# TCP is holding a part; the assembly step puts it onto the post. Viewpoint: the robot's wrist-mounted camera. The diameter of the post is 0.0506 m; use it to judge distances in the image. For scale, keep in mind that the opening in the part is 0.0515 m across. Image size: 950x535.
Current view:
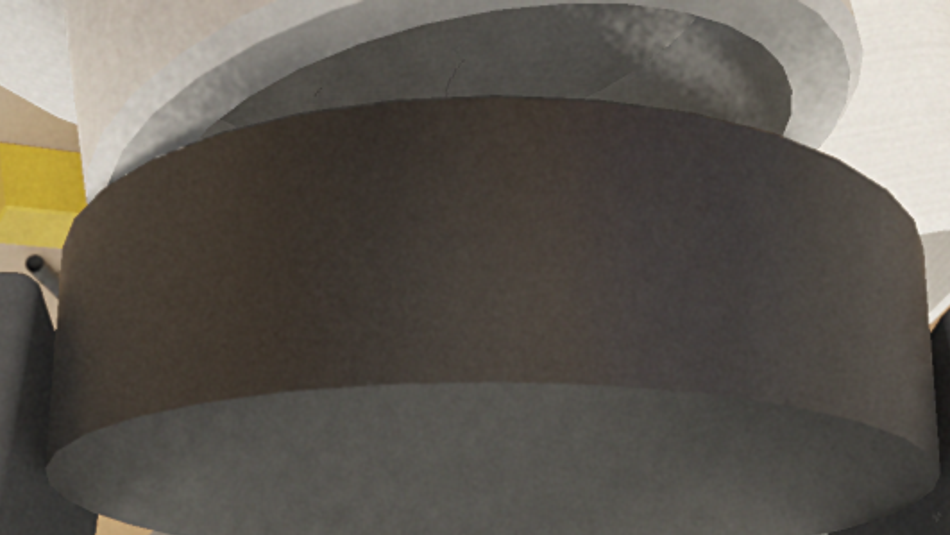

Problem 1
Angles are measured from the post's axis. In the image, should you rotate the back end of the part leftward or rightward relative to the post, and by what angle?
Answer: Rightward, 10°
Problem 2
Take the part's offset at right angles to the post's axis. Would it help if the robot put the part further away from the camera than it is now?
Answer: No
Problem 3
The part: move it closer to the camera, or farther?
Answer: Closer
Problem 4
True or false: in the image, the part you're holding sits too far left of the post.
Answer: True
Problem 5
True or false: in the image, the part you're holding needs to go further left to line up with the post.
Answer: False
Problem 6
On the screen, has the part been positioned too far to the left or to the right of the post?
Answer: It has been positioned too far to the left.
